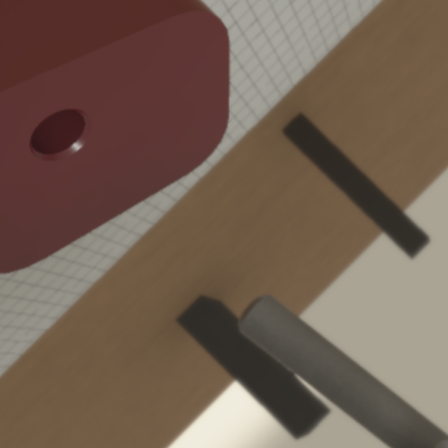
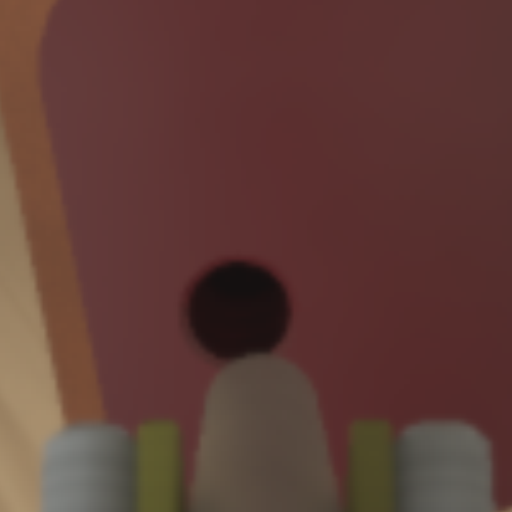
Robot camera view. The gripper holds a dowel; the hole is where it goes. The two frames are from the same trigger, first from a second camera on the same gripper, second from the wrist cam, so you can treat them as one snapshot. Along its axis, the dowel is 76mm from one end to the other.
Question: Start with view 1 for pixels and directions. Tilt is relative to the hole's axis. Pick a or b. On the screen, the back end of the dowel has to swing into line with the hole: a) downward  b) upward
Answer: a

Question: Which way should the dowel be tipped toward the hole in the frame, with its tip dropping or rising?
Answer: rising

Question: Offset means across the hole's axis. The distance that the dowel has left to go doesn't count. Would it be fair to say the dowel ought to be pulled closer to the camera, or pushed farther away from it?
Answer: pulled

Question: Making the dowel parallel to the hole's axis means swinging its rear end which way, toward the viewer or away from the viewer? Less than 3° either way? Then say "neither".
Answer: Toward

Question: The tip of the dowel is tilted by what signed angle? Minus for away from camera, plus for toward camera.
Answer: +4°
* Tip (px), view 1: (250, 308)
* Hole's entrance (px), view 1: (61, 135)
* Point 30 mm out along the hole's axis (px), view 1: (184, 257)
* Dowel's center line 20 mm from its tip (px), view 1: (341, 380)
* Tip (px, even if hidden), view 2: (261, 408)
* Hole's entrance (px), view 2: (239, 314)
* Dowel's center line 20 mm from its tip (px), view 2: (262, 451)
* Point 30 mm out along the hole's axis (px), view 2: (235, 400)
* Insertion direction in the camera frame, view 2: [0.03, -0.11, 0.99]
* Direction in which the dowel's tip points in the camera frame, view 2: [0.02, 0.03, 1.00]
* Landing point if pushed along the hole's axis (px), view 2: (261, 283)
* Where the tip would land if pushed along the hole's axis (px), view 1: (78, 138)
